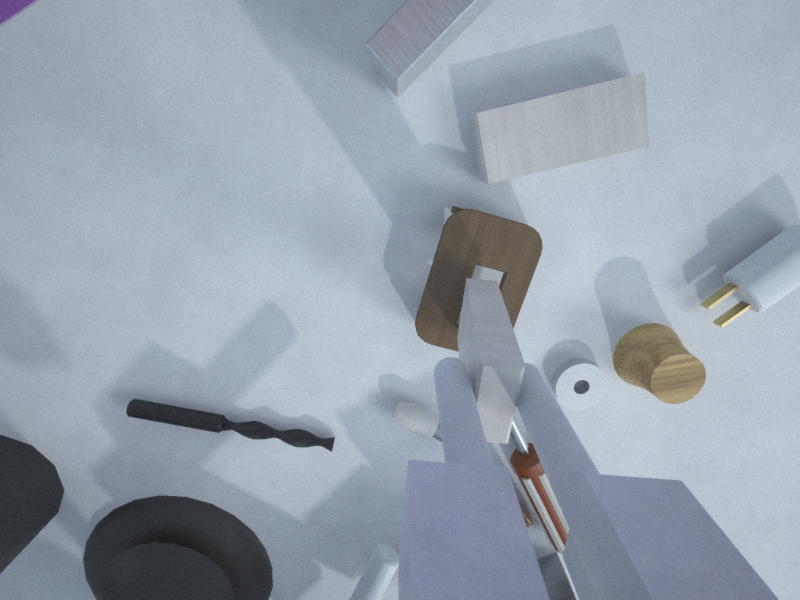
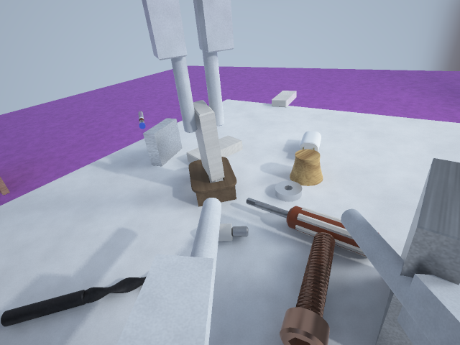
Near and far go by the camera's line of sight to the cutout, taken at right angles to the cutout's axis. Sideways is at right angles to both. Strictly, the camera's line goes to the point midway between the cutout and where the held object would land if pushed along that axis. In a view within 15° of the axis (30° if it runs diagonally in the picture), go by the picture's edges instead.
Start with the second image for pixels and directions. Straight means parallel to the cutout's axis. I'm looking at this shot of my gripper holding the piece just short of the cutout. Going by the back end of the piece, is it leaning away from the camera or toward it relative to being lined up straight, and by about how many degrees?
Toward the camera, 8°
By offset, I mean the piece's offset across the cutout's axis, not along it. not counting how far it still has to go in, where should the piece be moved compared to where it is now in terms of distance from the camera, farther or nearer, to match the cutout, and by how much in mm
farther, 3.9 mm
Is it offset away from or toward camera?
Toward
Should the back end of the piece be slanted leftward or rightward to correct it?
It should be slanted rightward.
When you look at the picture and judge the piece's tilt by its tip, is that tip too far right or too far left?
The tip is too far right.
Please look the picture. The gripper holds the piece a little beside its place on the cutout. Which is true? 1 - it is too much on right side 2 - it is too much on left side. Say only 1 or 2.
2
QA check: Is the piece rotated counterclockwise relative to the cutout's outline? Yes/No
Yes
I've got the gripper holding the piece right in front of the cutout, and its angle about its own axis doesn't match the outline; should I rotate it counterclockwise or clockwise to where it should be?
Rotate it 11° clockwise.
